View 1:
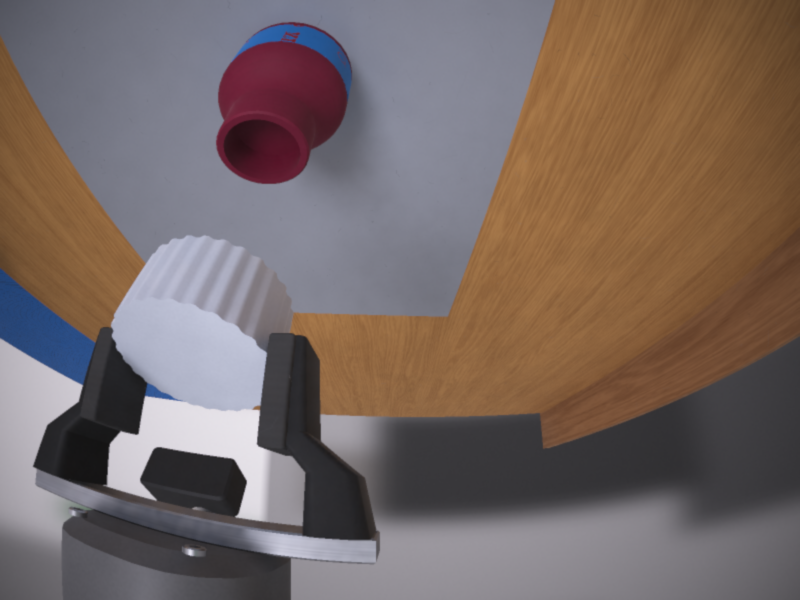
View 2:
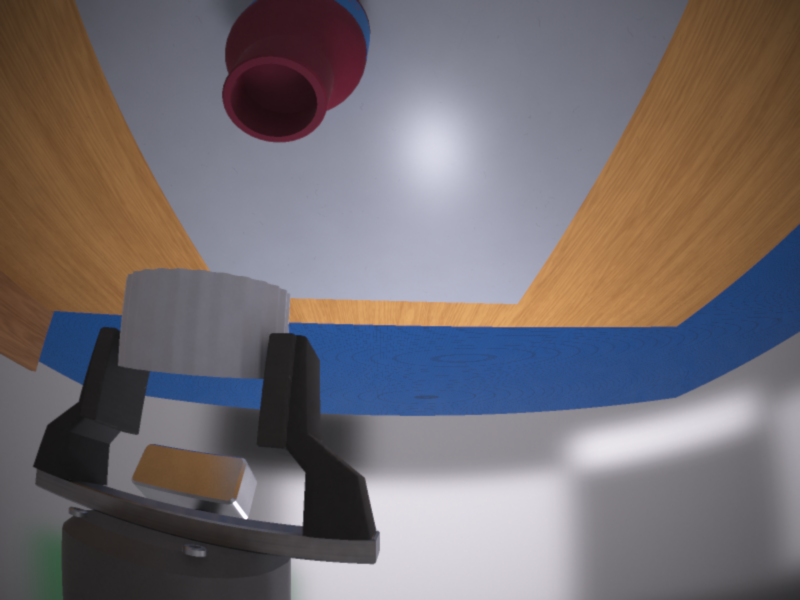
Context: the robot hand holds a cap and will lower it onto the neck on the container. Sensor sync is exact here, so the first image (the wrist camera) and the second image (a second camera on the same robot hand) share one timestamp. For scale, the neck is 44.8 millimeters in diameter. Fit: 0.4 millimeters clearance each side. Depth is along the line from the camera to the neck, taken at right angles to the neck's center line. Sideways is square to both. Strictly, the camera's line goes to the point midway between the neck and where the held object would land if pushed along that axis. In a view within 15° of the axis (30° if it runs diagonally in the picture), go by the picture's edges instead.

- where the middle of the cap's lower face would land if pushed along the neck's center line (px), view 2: (265, 121)
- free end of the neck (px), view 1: (261, 151)

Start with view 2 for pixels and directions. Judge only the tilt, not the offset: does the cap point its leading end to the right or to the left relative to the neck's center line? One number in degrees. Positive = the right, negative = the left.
-9

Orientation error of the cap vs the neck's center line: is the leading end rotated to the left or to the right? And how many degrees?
9° left
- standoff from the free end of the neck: 81.8 mm
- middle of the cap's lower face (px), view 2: (208, 289)
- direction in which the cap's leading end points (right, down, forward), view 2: [0.02, -0.98, 0.18]

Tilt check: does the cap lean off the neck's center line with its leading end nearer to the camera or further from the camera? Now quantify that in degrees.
16° nearer
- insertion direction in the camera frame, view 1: [0.00, -0.88, 0.47]
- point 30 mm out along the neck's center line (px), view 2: (253, 148)
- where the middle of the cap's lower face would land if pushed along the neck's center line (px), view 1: (267, 134)
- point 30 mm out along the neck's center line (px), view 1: (244, 199)
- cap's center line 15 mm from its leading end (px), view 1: (201, 338)
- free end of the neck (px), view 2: (273, 102)
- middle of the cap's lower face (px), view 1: (216, 301)

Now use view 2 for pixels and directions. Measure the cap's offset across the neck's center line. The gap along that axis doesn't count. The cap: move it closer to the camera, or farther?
Closer

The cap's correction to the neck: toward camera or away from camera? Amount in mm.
Toward camera, 10.7 mm.

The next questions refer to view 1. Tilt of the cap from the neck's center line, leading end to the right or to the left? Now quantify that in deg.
8° right

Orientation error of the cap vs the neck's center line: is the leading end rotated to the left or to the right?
right

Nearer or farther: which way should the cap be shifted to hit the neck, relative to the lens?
Farther

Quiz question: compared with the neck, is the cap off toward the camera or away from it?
Toward it

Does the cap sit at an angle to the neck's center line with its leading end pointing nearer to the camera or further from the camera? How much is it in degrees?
16° further

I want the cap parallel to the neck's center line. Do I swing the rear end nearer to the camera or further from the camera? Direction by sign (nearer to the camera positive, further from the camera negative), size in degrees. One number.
-16
